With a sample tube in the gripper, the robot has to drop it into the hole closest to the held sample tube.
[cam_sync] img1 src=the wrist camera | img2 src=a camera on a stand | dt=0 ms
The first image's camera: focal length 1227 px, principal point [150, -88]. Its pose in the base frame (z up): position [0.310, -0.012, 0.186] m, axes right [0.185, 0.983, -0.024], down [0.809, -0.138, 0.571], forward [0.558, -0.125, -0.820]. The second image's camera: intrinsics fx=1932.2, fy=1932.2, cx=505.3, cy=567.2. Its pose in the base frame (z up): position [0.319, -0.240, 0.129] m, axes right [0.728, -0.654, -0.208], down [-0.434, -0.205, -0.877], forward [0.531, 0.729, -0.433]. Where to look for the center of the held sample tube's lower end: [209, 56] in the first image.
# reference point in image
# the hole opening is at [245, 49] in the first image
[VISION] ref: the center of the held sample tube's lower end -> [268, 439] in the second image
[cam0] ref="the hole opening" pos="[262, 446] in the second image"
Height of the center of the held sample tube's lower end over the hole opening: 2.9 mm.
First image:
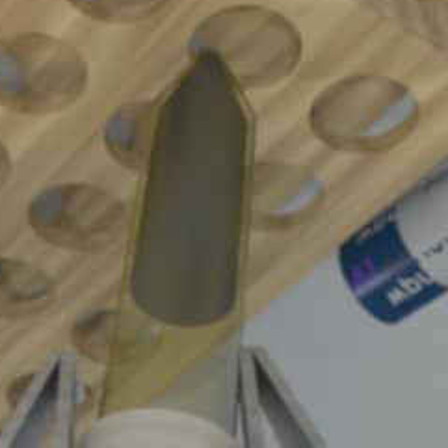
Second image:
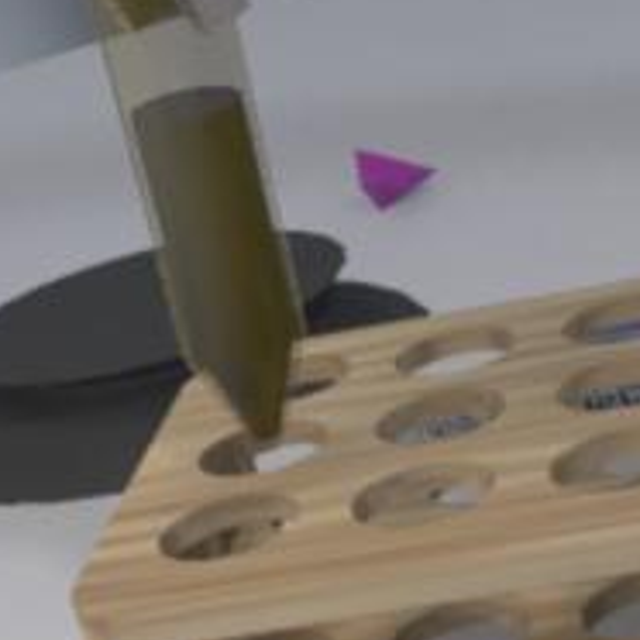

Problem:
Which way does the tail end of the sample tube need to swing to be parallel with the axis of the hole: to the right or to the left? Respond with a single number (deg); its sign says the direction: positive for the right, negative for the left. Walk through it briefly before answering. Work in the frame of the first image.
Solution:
Tip at [209, 56]
50 mm back along its center line: [179, 322]
If it were straight, that would be at [216, 323]
The difference has a component of 37.0 px to the left
At about 8.01 px/mm, that's 37.0 / 8.01 = 4.6 mm
Its tail end leans asin(4.6 / 50) = 5° that way, so its tip points to the right
Final answer: 5
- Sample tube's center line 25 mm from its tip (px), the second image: [225, 263]
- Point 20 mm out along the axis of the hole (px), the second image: [222, 308]
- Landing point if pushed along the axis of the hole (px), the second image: [274, 459]
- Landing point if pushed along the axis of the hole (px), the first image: [209, 44]
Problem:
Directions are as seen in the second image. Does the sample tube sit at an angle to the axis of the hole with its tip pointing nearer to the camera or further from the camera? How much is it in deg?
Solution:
Further, 5°
